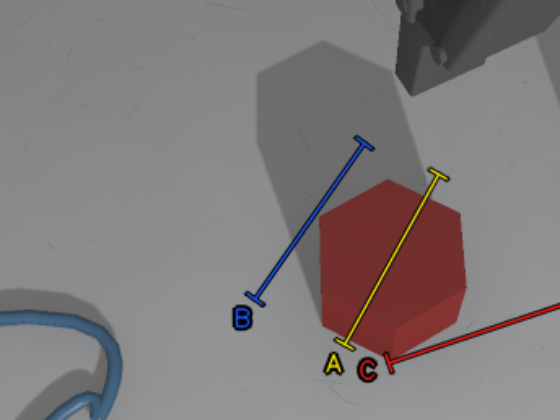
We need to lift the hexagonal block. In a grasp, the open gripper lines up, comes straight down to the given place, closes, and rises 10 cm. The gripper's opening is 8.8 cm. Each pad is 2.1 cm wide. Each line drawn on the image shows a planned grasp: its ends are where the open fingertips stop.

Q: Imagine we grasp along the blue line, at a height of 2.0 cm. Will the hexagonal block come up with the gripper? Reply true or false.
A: false
